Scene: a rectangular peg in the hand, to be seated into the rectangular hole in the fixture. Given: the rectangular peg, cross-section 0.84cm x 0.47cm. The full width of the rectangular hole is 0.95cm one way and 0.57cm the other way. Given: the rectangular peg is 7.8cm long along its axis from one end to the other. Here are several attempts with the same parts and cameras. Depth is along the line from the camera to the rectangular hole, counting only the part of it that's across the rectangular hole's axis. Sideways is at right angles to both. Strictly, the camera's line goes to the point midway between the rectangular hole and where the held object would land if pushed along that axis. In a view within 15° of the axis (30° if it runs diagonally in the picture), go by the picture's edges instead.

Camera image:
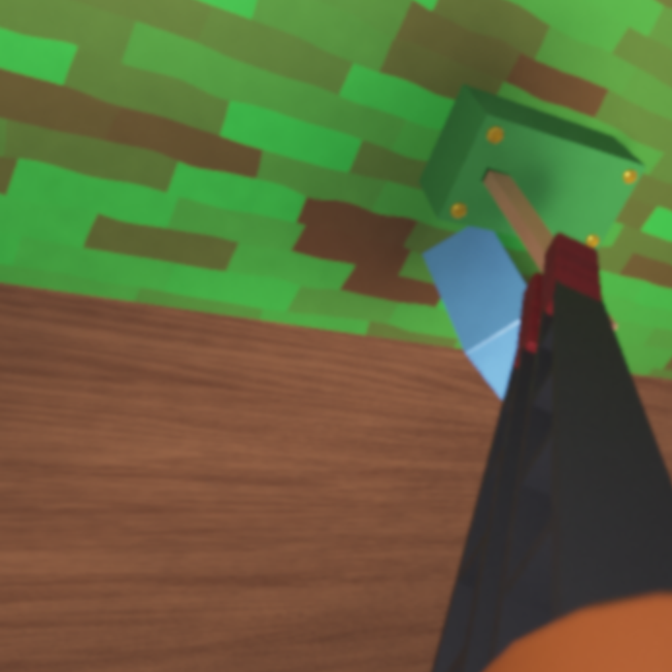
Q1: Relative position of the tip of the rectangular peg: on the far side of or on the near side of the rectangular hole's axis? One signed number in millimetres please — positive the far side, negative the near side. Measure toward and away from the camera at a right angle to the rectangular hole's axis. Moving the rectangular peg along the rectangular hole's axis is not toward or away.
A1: 0
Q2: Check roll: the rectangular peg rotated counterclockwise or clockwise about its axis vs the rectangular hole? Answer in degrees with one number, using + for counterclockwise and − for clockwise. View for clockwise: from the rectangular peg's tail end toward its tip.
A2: 0
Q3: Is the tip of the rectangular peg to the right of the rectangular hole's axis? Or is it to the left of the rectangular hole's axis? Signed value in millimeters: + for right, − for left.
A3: 0
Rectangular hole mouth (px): (495, 177)
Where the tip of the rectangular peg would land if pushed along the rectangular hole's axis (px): (495, 177)

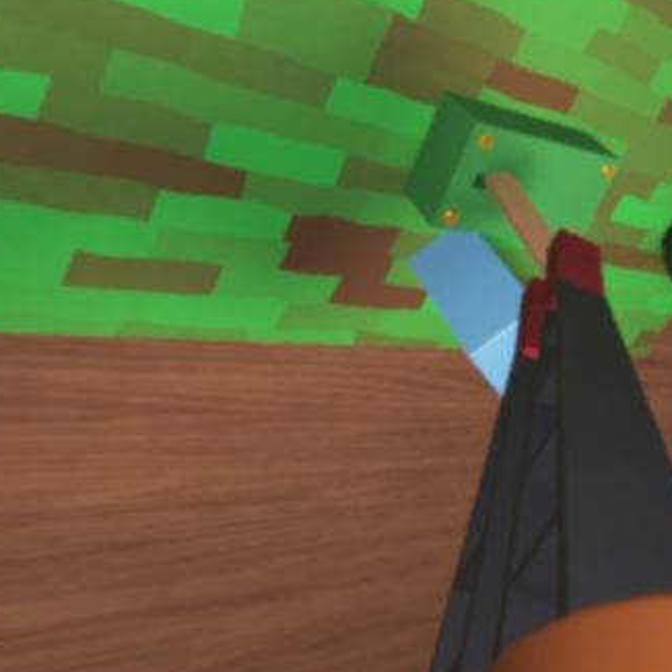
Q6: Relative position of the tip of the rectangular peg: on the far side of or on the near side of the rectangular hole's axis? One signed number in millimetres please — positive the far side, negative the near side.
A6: -2
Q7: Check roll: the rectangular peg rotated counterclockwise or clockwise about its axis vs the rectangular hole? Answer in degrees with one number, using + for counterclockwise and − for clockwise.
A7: 29
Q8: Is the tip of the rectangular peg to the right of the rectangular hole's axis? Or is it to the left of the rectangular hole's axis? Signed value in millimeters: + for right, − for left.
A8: 4
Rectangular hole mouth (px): (485, 182)
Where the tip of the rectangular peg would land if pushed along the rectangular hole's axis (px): (490, 171)

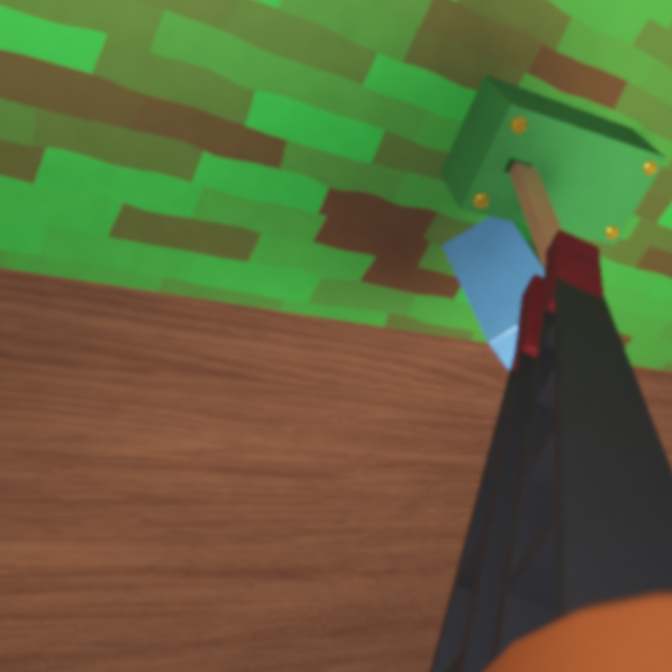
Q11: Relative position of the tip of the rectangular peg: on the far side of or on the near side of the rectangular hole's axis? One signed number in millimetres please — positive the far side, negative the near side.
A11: 1
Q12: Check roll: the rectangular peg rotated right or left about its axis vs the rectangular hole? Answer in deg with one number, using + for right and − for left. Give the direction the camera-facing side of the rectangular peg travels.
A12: 1
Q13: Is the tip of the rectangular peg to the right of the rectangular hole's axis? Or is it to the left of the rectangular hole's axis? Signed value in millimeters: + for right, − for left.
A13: 1
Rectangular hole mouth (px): (518, 167)
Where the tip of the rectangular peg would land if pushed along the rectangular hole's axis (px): (521, 169)

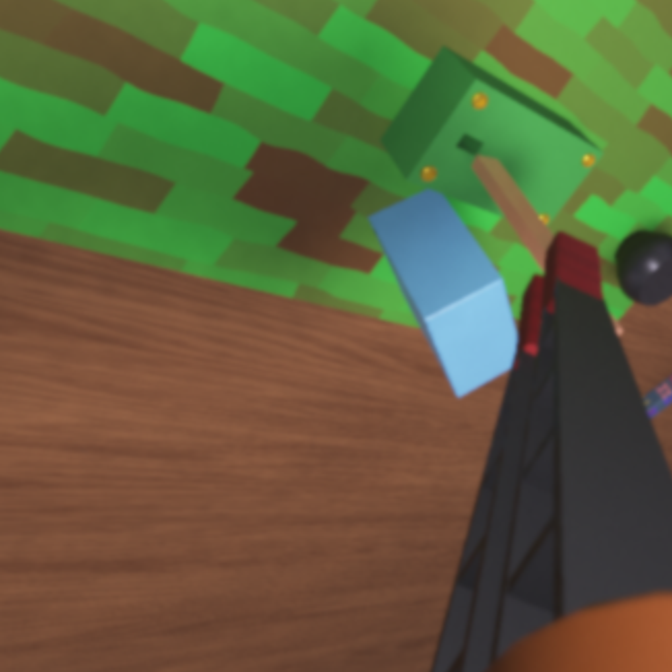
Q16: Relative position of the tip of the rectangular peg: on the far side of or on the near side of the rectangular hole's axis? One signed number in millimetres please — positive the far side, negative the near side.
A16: 2
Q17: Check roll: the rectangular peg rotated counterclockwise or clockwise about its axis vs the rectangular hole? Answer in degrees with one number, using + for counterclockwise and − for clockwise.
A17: 11
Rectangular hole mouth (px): (470, 144)
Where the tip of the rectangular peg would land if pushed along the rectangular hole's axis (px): (472, 148)

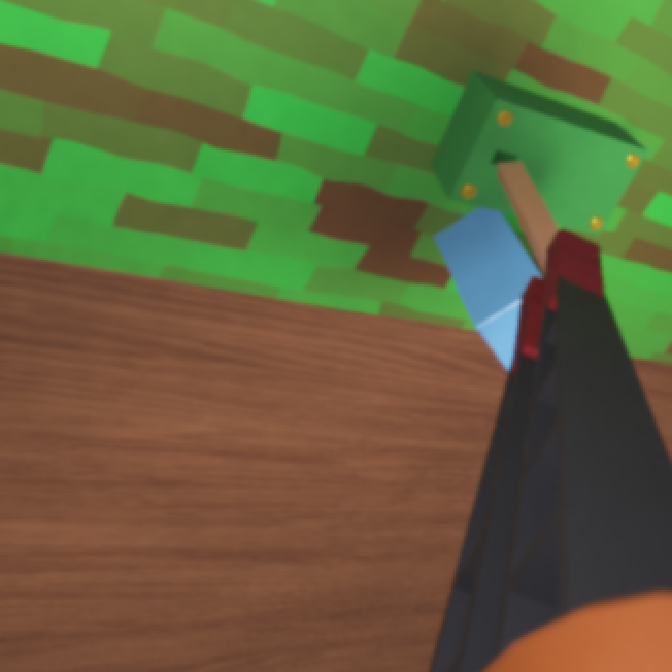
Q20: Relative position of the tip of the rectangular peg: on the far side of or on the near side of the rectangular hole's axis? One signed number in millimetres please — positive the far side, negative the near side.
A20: -5
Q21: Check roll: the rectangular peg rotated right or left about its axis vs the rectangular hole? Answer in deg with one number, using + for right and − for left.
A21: -24
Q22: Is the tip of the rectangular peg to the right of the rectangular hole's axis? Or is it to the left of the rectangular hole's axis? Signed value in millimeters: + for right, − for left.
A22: 0
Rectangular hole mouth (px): (504, 159)
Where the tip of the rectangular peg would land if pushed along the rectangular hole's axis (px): (497, 151)

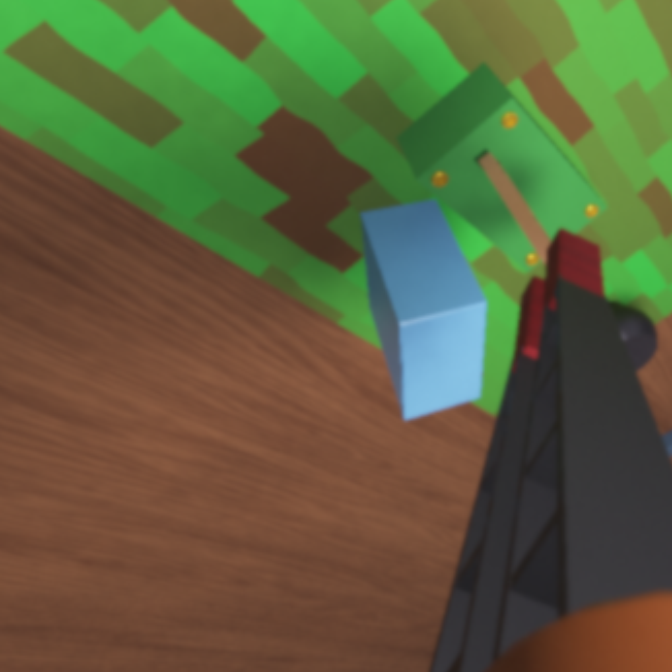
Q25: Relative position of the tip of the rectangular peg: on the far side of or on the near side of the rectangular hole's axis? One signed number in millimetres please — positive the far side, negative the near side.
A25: 0
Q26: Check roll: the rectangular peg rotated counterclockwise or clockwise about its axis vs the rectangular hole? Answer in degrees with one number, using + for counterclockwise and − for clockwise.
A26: -4
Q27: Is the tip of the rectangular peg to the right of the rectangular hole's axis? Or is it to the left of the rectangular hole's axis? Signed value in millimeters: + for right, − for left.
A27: 0
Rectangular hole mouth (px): (487, 161)
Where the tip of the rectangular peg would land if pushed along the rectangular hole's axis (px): (488, 160)

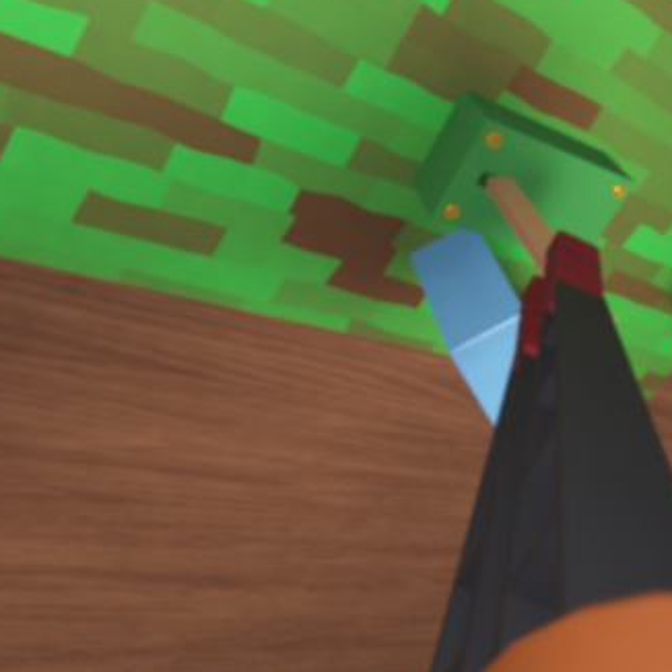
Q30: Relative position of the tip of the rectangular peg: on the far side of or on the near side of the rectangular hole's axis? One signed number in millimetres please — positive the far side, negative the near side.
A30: -1
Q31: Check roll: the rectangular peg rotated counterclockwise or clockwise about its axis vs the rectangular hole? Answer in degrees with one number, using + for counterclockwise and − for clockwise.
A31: 23
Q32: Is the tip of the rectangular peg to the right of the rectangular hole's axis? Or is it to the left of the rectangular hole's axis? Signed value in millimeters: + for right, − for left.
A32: 2
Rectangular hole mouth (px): (490, 181)
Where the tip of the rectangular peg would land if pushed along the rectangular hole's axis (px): (494, 176)

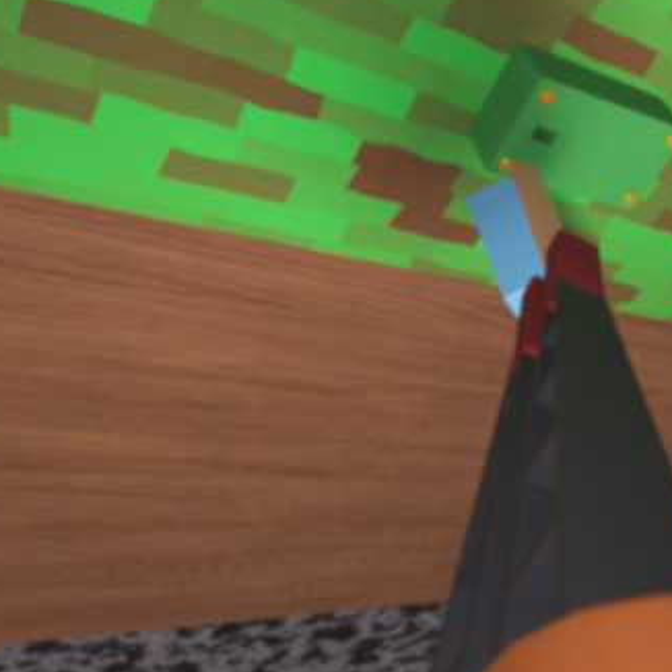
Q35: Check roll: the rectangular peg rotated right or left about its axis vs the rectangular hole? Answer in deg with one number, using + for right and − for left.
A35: 0
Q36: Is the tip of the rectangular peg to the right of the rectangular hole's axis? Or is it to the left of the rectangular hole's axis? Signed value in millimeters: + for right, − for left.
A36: -11
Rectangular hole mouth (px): (544, 136)
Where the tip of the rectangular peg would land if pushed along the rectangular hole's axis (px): (514, 149)
